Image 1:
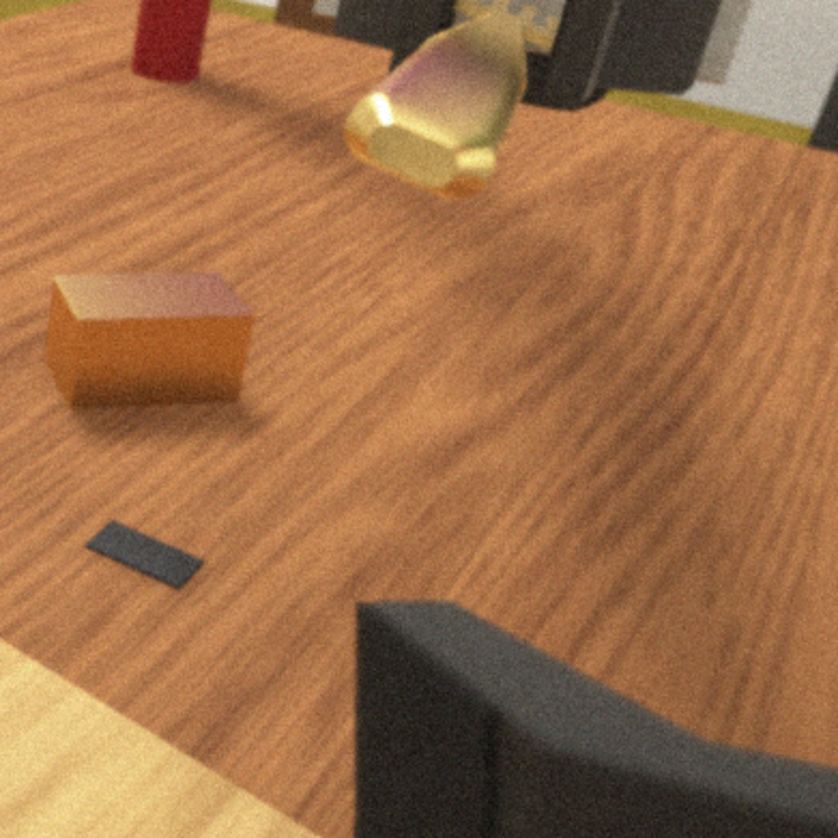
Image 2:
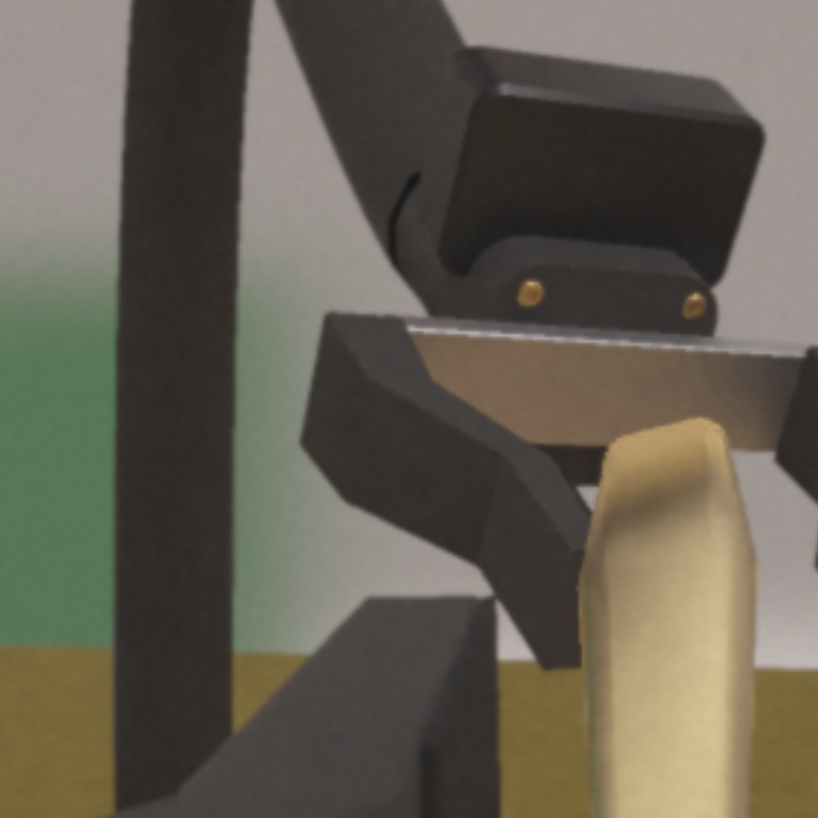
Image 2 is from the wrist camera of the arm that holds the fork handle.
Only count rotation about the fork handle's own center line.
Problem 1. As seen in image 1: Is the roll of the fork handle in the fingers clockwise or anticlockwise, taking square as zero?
clockwise
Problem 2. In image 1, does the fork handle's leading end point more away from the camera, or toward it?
toward
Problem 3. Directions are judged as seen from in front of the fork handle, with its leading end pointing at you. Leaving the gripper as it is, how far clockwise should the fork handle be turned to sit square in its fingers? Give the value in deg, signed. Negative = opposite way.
-13.2
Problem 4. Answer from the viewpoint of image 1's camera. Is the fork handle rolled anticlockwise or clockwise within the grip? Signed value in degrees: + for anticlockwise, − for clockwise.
-13.2
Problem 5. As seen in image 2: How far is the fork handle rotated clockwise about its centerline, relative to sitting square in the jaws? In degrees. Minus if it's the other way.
-13.2
